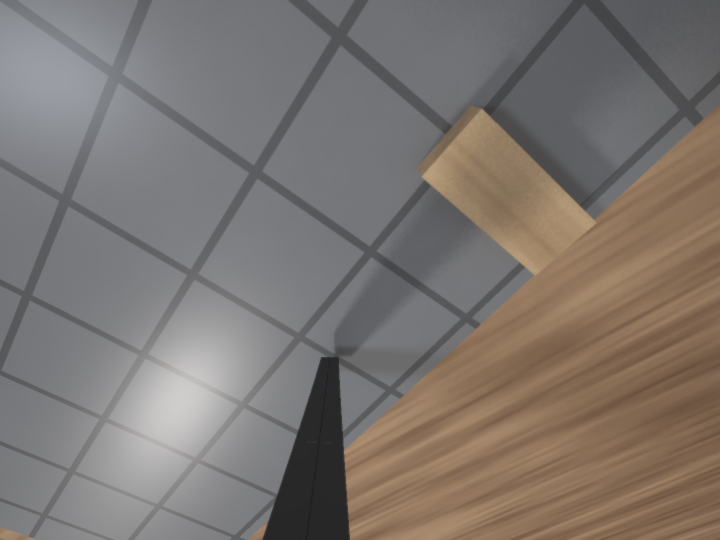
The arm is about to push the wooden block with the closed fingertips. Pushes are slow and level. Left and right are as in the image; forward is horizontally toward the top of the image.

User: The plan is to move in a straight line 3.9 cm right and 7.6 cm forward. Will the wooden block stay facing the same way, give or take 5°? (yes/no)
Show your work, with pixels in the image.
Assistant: The push goes from (330, 366) to (467, 143).
In the image, it goes mostly up.
The center of mass is at (504, 194).
The push's line passes left of the center of mass.
Pushing up, left of the center of mass, turns it clockwise.
Answer: no

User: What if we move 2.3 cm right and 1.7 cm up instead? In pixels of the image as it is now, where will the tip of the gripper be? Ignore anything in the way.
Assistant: (397, 404)

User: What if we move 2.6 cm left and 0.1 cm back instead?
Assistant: (256, 367)

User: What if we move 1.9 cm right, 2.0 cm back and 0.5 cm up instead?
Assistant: (382, 417)
